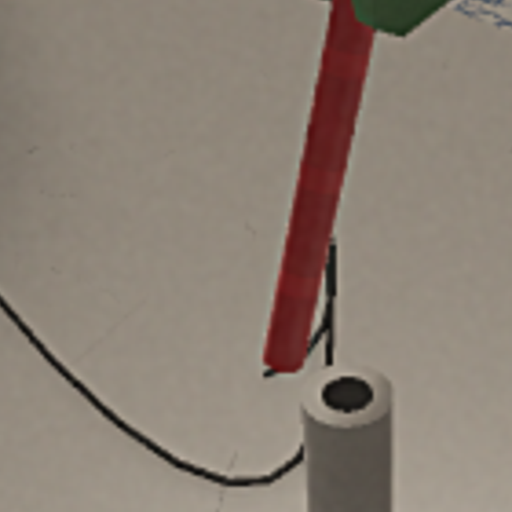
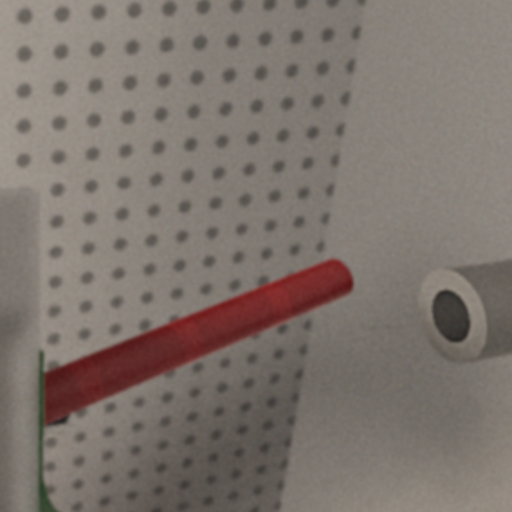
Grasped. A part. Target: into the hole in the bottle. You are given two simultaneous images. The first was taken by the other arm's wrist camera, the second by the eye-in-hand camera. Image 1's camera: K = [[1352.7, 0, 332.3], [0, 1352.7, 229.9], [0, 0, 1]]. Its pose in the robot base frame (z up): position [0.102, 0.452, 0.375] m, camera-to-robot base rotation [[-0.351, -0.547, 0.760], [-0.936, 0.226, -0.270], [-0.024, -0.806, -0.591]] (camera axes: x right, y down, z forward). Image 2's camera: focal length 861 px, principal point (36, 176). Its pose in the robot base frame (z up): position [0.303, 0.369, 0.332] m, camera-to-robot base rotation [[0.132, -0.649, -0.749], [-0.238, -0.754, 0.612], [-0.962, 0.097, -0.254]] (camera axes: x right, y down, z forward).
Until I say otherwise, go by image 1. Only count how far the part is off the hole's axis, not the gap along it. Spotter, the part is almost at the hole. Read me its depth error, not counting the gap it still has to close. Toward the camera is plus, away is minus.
+5 mm
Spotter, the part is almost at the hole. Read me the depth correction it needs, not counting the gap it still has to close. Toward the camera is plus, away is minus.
-5 mm
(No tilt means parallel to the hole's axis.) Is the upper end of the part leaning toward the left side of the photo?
No
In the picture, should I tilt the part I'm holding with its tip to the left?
No
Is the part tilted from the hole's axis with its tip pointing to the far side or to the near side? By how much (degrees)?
7 degrees to the near side
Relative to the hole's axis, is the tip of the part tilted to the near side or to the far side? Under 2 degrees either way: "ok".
Near side
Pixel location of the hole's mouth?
(347, 394)
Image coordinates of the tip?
(283, 360)
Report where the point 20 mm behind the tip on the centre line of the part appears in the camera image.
(313, 213)
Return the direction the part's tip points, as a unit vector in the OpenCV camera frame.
[-0.19, 0.86, 0.47]
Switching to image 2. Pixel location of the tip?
(337, 277)
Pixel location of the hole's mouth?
(450, 316)
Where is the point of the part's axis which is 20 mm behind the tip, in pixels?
(216, 327)
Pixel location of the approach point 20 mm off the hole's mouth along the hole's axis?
(307, 339)
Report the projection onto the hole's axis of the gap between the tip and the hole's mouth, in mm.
10
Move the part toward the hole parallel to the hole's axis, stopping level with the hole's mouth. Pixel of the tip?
(407, 267)
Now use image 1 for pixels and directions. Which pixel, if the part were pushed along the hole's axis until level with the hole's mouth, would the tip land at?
(287, 423)
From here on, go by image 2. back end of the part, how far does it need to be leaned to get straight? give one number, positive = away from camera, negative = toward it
+9°
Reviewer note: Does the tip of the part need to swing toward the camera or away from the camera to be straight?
The tip needs to swing 9° toward the camera.
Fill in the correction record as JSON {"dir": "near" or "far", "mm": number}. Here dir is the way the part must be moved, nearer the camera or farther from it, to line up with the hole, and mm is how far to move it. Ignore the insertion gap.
{"dir": "near", "mm": 6}
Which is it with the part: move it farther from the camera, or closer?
Move it closer to the camera, 6 mm.
